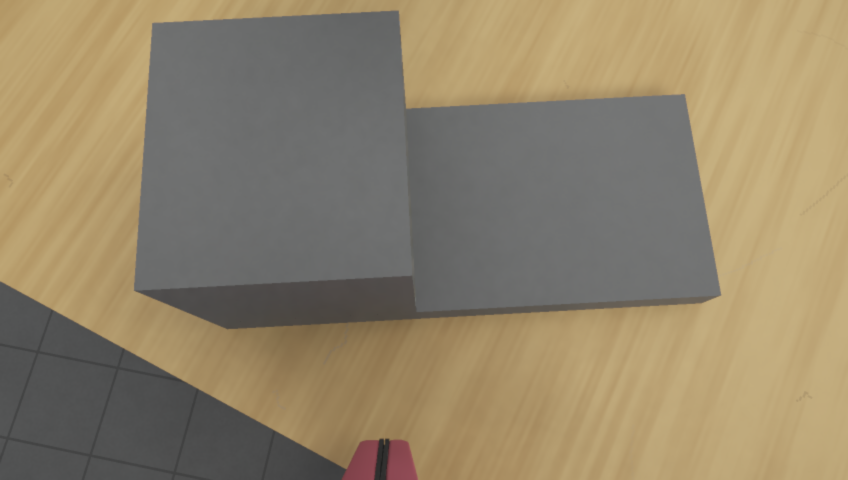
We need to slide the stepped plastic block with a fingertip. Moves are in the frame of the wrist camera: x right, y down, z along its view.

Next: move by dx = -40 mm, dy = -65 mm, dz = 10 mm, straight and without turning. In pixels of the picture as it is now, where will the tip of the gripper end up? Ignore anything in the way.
(222, 170)

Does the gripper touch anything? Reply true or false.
true
